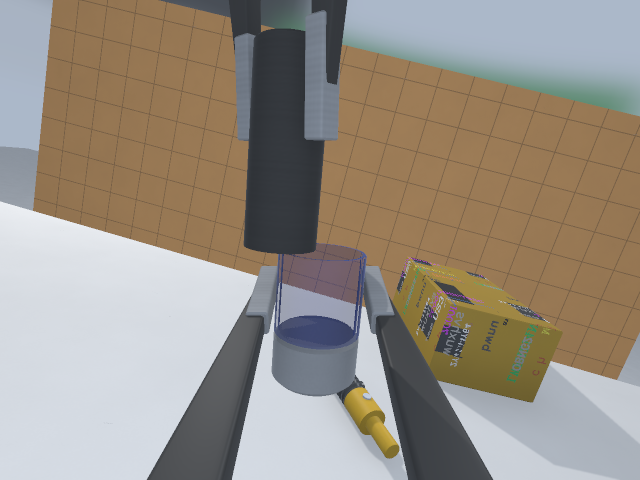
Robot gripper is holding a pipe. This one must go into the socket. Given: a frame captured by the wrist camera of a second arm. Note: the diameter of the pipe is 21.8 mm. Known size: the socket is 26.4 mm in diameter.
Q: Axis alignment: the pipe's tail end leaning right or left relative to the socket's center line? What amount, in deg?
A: 0°

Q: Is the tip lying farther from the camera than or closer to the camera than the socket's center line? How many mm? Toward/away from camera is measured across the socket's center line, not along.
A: closer, 8.1 mm
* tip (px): x=280, y=246
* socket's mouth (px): x=322, y=251
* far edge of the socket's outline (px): x=321, y=243
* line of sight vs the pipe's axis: 79°
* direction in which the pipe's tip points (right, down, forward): [-0.08, 0.98, 0.16]
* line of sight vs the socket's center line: 79°
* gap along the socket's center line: 2.1 mm
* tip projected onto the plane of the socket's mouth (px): x=279, y=253
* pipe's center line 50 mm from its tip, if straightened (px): x=290, y=71
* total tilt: 1°
